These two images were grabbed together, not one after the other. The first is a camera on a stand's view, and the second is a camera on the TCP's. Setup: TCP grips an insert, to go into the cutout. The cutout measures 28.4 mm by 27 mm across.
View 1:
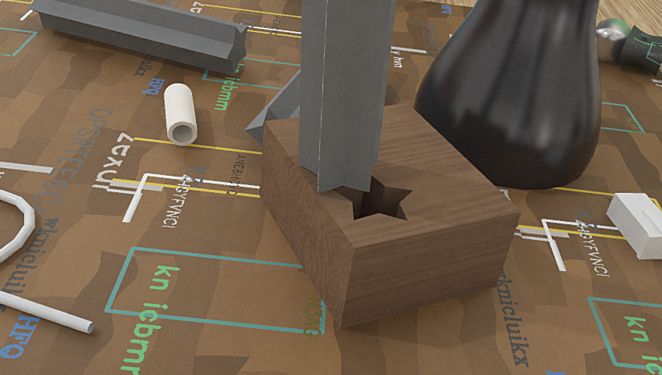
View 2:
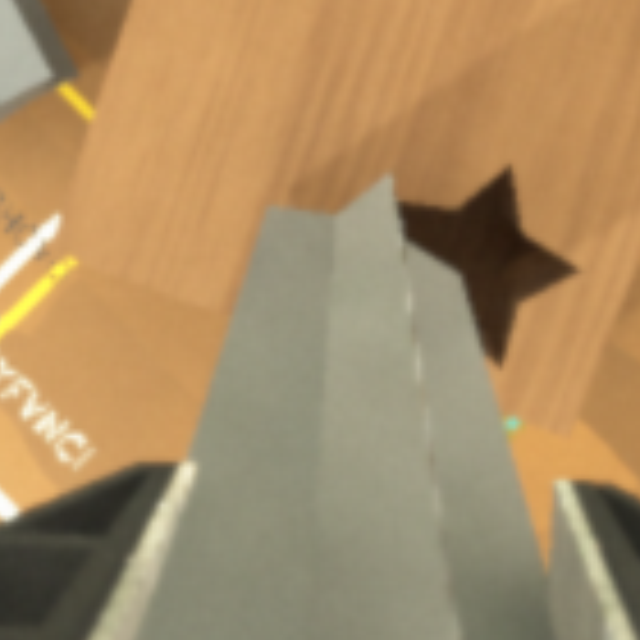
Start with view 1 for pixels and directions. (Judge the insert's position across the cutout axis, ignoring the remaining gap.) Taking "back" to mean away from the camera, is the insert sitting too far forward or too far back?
too far back
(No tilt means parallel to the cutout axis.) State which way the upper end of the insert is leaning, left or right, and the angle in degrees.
Left, 3 degrees
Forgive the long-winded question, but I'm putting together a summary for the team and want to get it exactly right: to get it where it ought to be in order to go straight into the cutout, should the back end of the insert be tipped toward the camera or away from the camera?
Away
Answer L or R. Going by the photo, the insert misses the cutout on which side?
L
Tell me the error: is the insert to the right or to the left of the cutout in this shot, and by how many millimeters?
To the left, 12.9 millimeters
